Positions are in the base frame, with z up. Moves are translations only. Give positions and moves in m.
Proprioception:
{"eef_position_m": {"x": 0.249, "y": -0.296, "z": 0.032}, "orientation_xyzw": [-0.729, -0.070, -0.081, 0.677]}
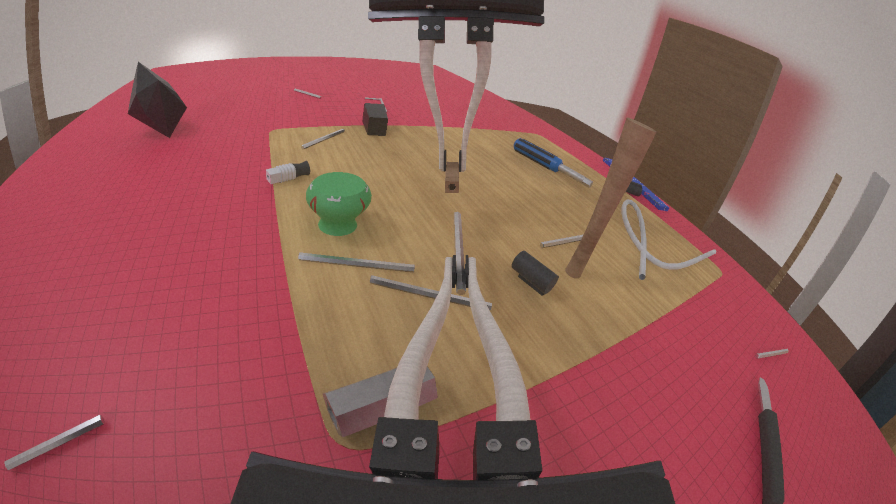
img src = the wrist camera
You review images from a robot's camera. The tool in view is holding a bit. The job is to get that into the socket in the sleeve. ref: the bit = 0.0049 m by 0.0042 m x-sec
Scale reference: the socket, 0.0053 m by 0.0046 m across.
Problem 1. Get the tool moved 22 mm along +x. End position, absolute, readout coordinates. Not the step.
{"x": 0.271, "y": -0.296, "z": 0.032}

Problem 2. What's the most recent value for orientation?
[-0.729, -0.070, -0.081, 0.677]
